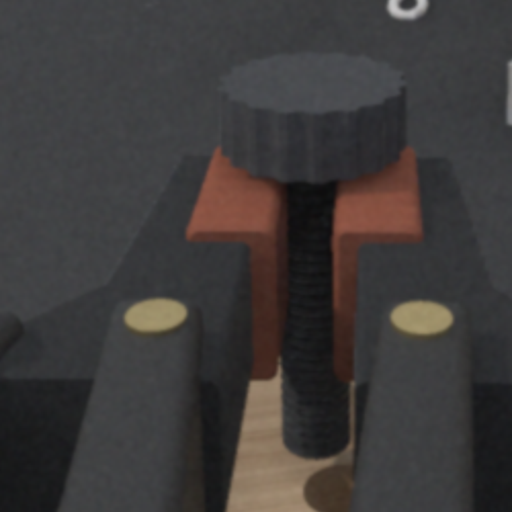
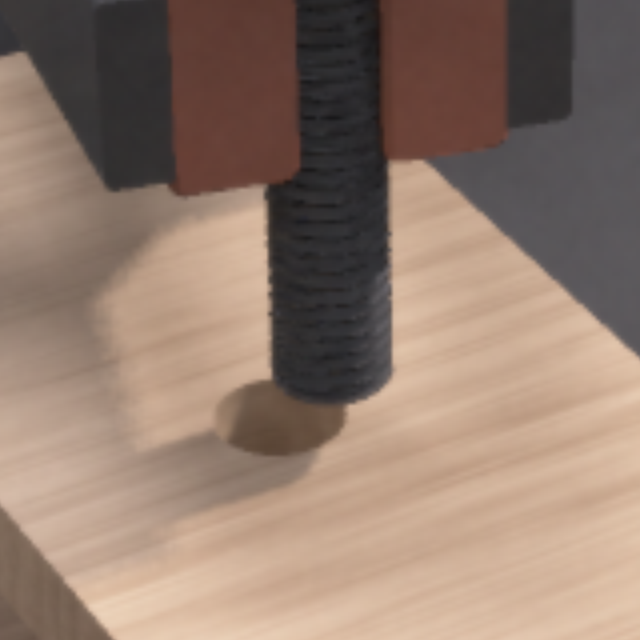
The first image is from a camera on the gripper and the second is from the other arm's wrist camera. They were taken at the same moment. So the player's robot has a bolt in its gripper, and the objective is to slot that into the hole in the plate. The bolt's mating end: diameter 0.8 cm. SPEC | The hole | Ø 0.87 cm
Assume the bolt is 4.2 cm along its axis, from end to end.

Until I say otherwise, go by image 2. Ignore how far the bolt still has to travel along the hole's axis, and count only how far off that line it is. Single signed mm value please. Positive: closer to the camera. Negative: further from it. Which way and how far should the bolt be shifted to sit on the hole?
-1.9

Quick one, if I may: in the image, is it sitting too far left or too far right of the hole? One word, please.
right

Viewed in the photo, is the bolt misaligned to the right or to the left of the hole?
Right
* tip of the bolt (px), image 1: (316, 439)
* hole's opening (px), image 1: (342, 490)
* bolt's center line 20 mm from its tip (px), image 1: (314, 277)
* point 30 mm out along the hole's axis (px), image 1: (341, 243)
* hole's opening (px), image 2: (279, 416)
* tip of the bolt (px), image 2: (332, 374)
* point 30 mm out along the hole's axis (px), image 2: (266, 22)
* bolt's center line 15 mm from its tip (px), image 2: (327, 179)
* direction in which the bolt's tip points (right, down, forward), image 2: [-0.08, 0.84, 0.54]
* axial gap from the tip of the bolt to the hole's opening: 4.6 mm
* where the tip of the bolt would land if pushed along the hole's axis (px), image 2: (333, 431)
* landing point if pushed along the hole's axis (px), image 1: (317, 474)

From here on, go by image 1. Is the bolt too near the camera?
No
